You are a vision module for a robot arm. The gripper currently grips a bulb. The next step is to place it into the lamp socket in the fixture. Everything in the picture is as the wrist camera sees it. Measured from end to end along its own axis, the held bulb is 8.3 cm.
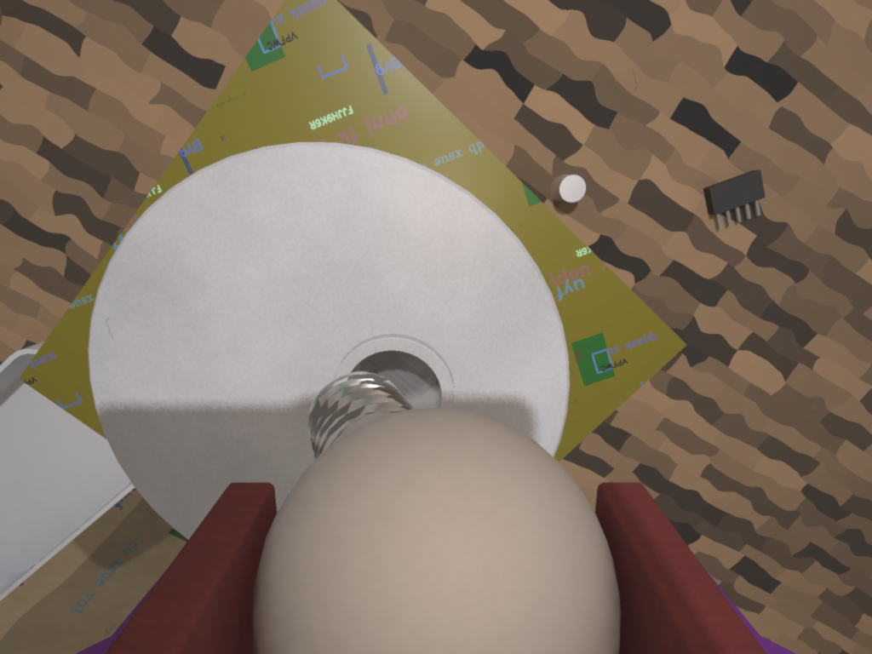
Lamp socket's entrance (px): (393, 396)
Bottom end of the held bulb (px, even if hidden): (356, 415)
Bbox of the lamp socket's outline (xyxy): [344, 350, 441, 440]
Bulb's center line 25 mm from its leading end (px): (381, 466)
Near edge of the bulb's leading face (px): (367, 373)
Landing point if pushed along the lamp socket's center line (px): (360, 405)
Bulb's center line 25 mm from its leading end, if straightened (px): (337, 469)
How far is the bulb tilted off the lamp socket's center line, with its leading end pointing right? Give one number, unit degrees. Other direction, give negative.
-21
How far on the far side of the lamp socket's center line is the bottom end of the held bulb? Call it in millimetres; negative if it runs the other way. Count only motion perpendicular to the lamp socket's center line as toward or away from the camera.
5.1
